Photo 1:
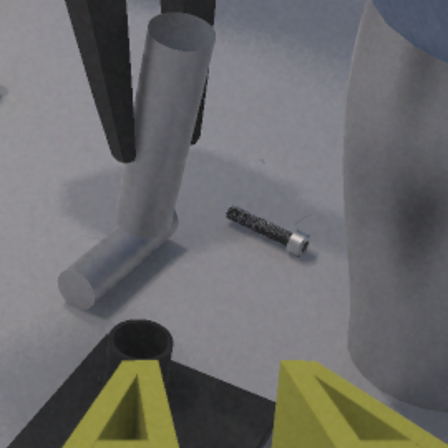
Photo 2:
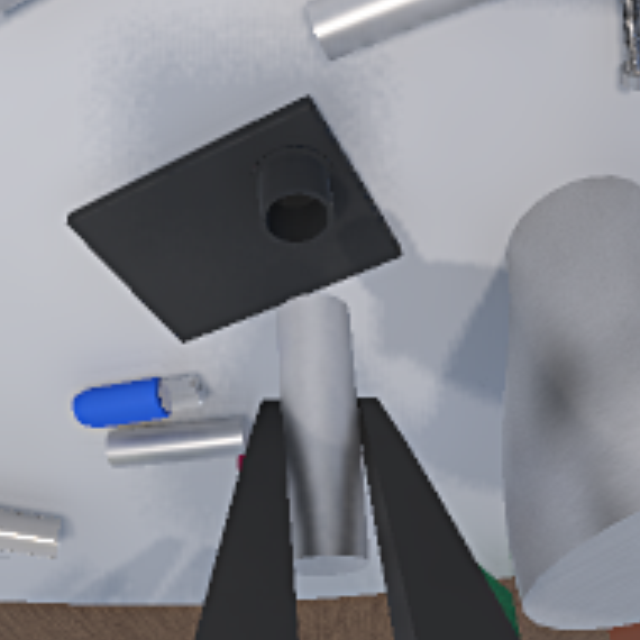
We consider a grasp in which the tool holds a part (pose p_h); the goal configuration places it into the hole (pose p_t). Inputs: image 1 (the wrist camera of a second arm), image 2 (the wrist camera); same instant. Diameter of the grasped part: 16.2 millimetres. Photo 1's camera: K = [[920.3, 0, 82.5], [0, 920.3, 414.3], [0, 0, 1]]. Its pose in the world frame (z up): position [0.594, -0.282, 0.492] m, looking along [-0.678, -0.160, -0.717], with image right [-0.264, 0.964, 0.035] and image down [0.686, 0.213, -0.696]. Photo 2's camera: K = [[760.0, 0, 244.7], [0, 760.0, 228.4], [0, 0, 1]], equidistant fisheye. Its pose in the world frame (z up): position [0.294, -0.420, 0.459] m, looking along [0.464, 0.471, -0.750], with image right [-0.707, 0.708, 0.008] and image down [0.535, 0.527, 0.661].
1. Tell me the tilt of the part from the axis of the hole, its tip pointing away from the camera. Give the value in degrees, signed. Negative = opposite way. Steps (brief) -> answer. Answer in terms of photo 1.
Tip at (143, 218)
50 mm back along its center line: (175, 61)
If it were straight, that would be at (159, 45)
The difference has a component of 11.7 px closer to the camera
At about 1.81 px/mm, that's 11.7 / 1.81 = 6.5 mm
Its rear end leans asin(6.5 / 50) = 7° that way, so its tip points farther from the camera
So: 7
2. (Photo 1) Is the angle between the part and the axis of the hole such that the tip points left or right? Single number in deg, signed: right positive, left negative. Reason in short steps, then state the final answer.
Tip at (143, 218)
50 mm back along its center line: (175, 61)
If it were straight, that would be at (159, 45)
The difference has a component of 17.2 px right
At about 4.11 px/mm, that's 17.2 / 4.11 = 4.2 mm
Its rear end leans asin(4.2 / 50) = 5° that way, so its tip points left
So: -5
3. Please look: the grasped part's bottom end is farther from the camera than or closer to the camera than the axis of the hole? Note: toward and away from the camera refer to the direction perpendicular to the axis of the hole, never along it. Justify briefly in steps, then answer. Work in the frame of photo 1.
Photo 1: tip at (143, 218), hole at (140, 340)
Photo 2: tip at (313, 314), hole at (296, 219)
Let g be the gap along the axis, d the offset away from photo 1's camera, and s the offset to the right in photo 1
s ≈ -2.9 mm
In photo 1 it looks 34.5 mm out along the axis: 0.76 g + 0.66 d = 34.5
In photo 2 it looks 21.7 mm out along the axis: 0.65 g - 0.56 d + 0.51 s = 21.7
Solving: g = 40.5 mm, d = 5.6 mm
So: farther
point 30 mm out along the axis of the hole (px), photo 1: (149, 261)
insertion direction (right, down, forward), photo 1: [-0.03, 0.70, 0.72]
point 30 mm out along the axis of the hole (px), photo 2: (304, 299)
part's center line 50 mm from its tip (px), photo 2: (325, 527)
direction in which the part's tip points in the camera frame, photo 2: [0.00, -0.77, 0.64]
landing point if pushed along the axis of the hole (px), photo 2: (302, 200)
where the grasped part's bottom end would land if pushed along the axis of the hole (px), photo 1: (132, 327)
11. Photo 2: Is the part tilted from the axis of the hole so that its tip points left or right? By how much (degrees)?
right, 1°
